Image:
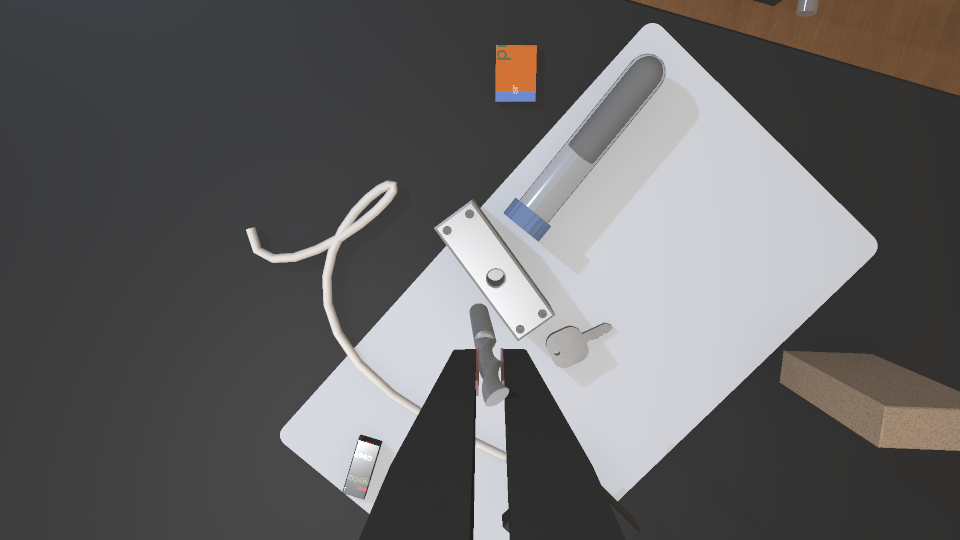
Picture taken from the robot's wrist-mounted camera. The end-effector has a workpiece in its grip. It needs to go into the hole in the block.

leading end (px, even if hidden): [478, 311]
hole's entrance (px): [495, 278]
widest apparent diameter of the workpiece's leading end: 15 px
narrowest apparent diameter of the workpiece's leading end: 14 px
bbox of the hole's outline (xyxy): [487, 269, 504, 286]
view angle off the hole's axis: 9°
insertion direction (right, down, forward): [0.02, -0.16, 0.99]
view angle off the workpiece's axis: 18°
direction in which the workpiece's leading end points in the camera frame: [-0.06, -0.23, 0.97]
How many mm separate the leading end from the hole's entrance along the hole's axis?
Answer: Hard to tell from nearly end-on: about 31 to 63 mm. A look from the side would settle it.
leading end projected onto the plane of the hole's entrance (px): [480, 289]
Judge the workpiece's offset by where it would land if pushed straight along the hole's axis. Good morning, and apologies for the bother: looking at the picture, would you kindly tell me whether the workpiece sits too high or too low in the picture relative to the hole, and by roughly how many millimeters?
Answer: Too low, by 6 mm
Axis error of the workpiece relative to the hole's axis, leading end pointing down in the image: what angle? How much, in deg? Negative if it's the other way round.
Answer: -4
